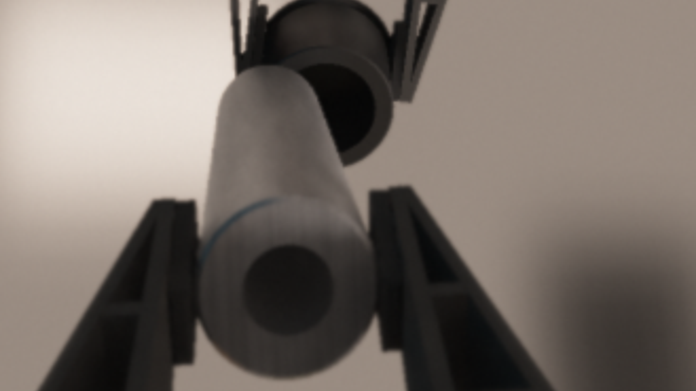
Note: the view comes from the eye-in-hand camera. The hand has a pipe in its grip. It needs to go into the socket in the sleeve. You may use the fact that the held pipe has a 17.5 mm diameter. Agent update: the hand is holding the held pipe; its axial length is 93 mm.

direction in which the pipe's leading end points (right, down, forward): [-0.12, -0.02, 0.99]
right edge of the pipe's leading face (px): (319, 117)
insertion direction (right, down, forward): [-0.05, -0.29, 0.96]
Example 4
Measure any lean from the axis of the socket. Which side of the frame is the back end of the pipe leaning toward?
Right
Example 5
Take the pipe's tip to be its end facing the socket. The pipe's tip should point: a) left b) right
b
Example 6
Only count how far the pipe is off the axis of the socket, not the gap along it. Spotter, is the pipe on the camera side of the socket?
Yes
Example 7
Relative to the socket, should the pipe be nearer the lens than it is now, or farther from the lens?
Farther
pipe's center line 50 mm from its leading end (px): (276, 183)
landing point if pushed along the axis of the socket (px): (270, 97)
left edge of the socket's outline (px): (275, 108)
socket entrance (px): (325, 109)
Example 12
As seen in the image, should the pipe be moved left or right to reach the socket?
Right
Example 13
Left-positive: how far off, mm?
10 mm
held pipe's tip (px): (268, 116)
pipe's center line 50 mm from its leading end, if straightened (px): (252, 283)
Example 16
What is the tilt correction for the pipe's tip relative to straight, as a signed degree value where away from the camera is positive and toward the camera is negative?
-16°
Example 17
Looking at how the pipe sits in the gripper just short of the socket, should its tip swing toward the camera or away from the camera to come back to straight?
Its tip should swing 16° toward the camera.
